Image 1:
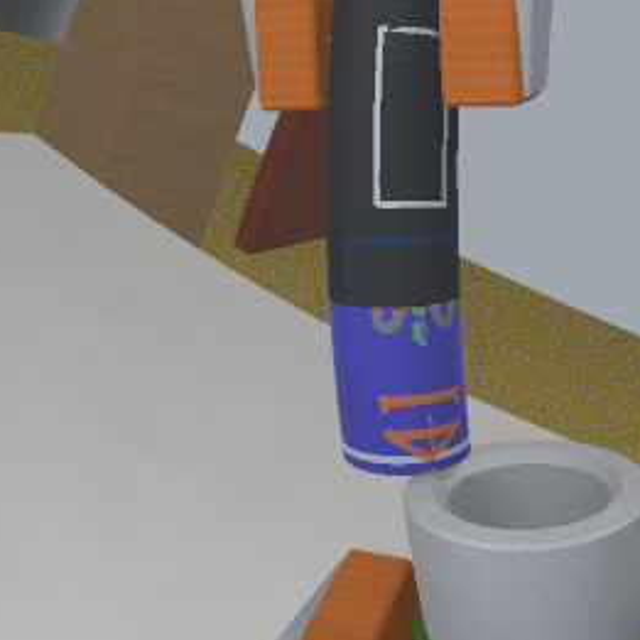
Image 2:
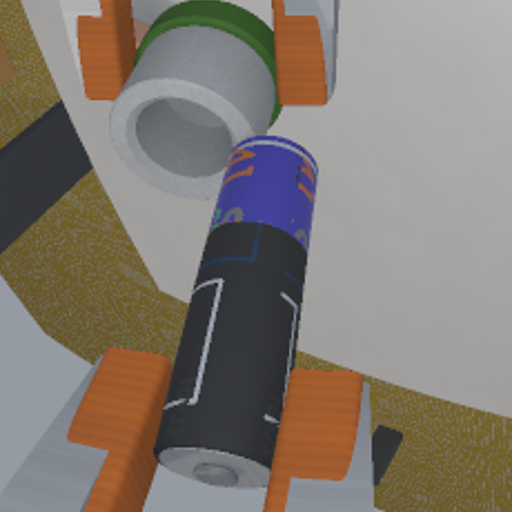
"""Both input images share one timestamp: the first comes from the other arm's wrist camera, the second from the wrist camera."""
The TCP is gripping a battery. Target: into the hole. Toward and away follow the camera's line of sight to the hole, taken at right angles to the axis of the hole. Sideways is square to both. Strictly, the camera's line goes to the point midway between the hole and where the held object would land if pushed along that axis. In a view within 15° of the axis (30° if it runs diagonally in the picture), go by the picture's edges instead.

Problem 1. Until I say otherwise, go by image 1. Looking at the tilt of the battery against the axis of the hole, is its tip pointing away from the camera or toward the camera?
toward
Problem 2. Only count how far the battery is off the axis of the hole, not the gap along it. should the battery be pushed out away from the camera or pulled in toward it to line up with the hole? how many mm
pulled in toward the camera, 8.8 mm
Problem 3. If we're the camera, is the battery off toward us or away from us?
away from us
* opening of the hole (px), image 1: x=527, y=484
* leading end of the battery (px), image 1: x=407, y=454
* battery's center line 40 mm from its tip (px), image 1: x=393, y=83
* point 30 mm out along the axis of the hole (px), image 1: x=513, y=186
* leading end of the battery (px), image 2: x=273, y=167
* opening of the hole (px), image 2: x=181, y=145
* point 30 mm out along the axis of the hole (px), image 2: x=122, y=291
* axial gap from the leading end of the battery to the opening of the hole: 0.4 mm
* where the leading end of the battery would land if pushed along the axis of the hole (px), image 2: x=273, y=165
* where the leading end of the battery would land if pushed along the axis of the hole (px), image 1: x=407, y=457
